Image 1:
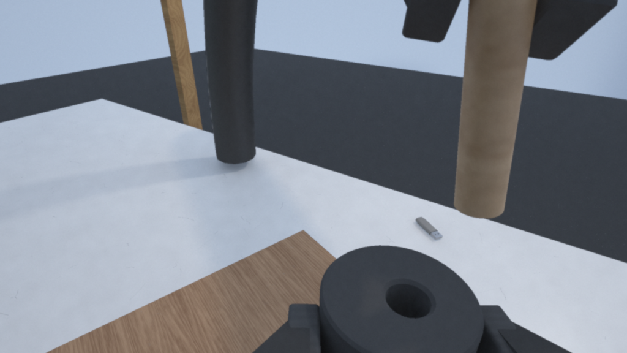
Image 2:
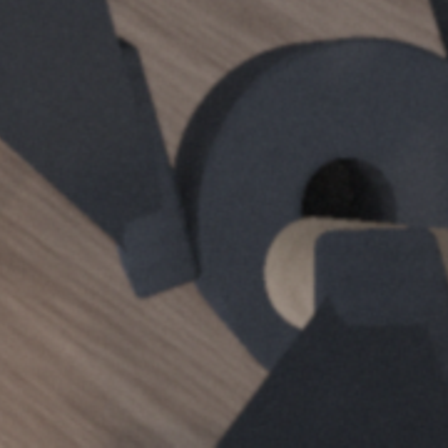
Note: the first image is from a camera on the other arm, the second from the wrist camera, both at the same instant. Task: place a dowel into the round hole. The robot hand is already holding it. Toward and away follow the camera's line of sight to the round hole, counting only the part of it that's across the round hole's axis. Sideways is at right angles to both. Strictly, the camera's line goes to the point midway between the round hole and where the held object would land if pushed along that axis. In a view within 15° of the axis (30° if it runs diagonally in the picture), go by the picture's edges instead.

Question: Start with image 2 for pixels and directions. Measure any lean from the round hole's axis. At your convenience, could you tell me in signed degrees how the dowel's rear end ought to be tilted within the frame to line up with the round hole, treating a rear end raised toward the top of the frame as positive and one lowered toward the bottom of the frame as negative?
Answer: -4.0°
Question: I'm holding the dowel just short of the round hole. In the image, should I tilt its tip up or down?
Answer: Up
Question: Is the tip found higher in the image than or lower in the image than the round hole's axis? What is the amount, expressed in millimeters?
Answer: 2.9 mm lower
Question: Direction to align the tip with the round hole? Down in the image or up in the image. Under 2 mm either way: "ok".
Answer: up
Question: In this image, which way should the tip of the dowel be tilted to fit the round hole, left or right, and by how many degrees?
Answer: Right, 7.9 degrees
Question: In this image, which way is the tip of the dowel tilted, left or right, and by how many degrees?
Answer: Left, 7.9 degrees
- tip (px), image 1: (478, 205)
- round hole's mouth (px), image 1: (408, 297)
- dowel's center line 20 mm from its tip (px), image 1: (488, 119)
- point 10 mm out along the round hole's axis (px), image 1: (414, 267)
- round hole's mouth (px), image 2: (351, 210)
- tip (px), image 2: (314, 273)
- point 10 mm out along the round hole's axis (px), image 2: (373, 219)
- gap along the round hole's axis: 28.3 mm
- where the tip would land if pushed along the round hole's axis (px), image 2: (260, 237)
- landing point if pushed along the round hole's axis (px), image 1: (452, 299)
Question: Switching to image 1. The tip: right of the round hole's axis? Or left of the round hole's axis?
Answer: right
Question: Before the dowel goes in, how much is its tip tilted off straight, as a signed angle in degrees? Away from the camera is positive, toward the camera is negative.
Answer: +5.3°
